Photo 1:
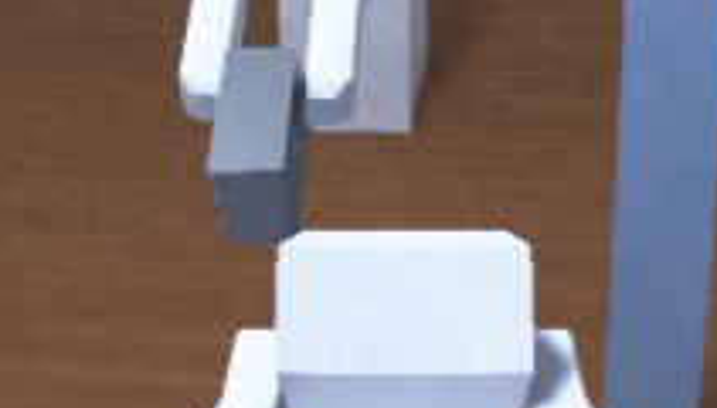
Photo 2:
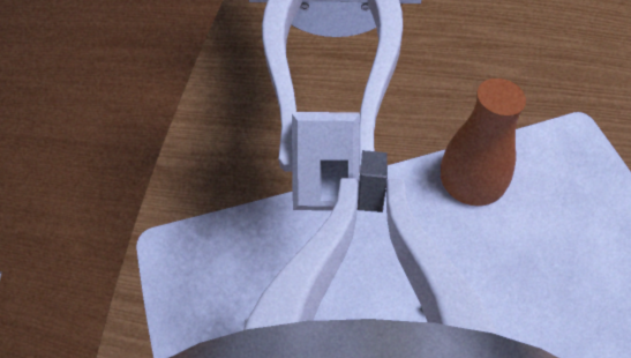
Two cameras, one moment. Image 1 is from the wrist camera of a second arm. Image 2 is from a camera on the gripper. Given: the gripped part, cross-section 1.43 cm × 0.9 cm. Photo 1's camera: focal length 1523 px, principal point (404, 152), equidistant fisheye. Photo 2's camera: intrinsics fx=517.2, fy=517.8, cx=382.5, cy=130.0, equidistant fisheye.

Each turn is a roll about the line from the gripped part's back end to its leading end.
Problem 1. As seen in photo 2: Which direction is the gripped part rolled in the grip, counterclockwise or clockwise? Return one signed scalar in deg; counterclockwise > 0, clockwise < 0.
-5.1
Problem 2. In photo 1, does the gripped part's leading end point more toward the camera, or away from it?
toward
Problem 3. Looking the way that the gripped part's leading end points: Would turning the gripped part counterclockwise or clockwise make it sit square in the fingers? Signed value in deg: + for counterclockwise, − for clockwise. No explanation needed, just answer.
5.1
